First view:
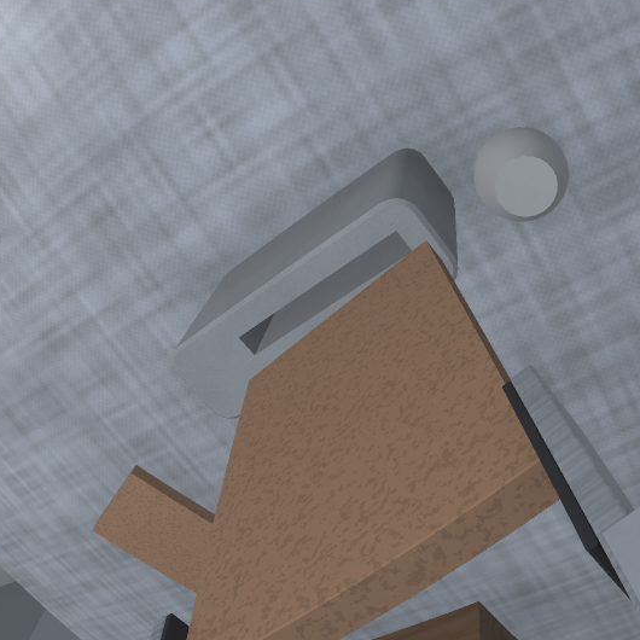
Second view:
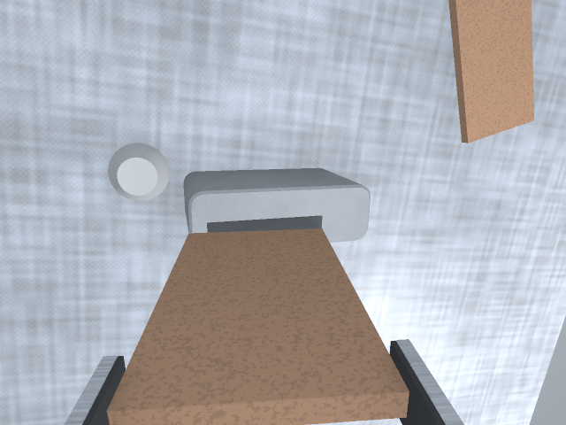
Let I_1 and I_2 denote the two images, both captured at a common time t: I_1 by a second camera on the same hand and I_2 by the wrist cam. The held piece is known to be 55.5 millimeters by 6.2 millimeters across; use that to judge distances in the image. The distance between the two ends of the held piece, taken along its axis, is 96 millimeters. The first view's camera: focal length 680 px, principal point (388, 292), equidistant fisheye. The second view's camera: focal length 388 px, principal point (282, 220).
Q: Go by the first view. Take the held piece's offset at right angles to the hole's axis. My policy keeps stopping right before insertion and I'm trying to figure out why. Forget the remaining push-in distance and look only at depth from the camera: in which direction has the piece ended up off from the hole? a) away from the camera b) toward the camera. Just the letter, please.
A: b

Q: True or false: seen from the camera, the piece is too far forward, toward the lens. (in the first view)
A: True
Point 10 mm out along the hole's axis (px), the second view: (272, 232)
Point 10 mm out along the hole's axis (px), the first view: (314, 313)
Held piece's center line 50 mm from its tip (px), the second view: (258, 295)
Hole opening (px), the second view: (266, 226)

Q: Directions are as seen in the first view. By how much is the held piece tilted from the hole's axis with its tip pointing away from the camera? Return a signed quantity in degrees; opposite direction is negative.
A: 10
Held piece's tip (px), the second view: (256, 237)
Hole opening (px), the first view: (320, 296)
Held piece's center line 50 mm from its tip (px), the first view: (346, 421)
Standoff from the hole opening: 21.5 mm
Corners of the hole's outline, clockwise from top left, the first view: (238, 337), (396, 230), (412, 251), (254, 355)

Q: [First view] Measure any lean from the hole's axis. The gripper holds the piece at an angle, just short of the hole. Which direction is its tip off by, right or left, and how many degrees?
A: Left, 6 degrees

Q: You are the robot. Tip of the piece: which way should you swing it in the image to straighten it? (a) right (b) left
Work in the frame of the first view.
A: a
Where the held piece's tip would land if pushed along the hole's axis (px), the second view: (246, 223)

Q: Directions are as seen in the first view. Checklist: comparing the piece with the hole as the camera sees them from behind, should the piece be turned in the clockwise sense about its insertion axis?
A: Yes

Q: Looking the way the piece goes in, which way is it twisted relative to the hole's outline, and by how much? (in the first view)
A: Counterclockwise, 2°
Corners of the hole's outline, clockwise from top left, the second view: (206, 222), (322, 215), (321, 229), (207, 237)
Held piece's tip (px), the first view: (342, 321)
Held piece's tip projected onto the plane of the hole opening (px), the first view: (353, 283)
